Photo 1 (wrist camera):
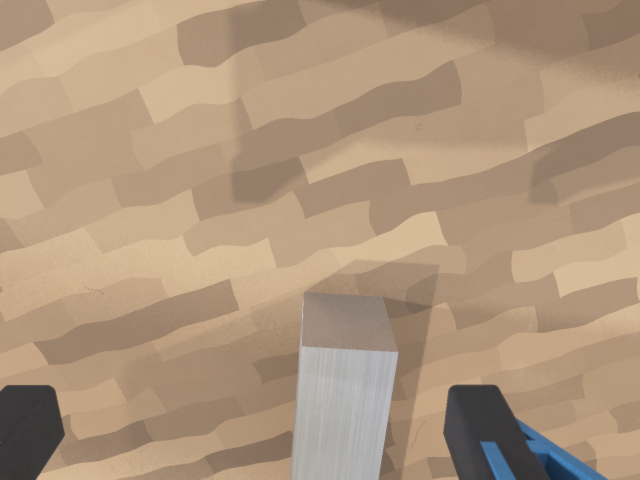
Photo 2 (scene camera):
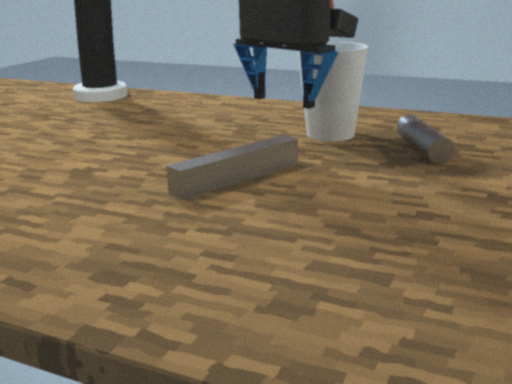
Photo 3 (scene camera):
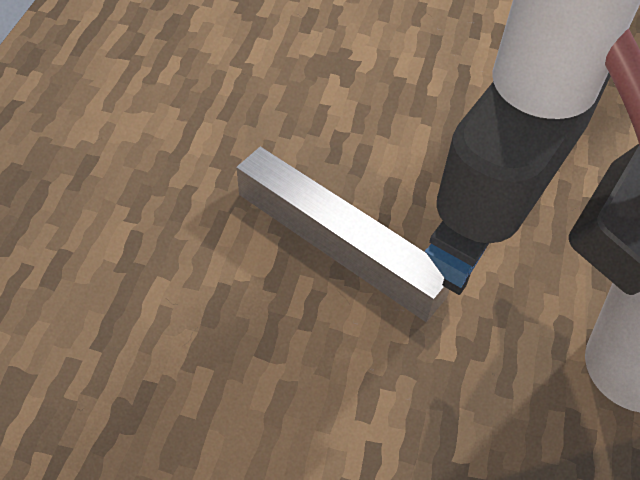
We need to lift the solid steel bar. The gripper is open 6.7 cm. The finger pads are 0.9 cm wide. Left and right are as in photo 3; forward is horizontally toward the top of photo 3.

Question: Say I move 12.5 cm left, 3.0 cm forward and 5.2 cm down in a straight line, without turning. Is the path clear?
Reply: No.
